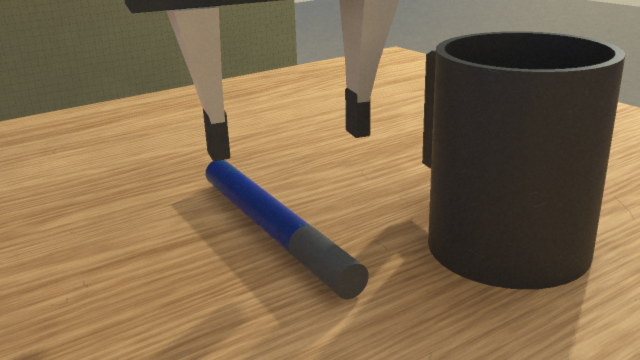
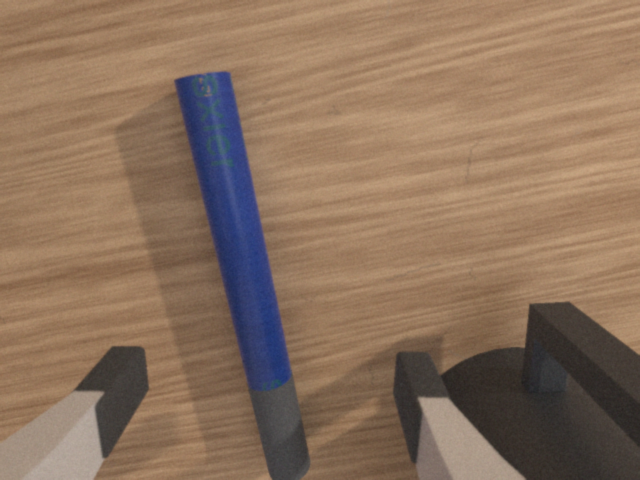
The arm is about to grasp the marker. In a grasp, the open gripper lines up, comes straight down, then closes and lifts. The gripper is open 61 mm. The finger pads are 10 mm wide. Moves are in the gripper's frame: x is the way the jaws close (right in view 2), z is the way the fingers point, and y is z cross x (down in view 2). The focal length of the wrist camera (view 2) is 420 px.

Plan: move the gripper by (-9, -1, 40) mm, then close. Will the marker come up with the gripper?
Yes

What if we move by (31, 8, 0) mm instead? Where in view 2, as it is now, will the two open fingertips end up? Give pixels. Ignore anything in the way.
(274, 398) and (513, 403)

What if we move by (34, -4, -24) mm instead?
(275, 430) and (593, 436)

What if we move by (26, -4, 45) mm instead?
(272, 285) and (446, 289)
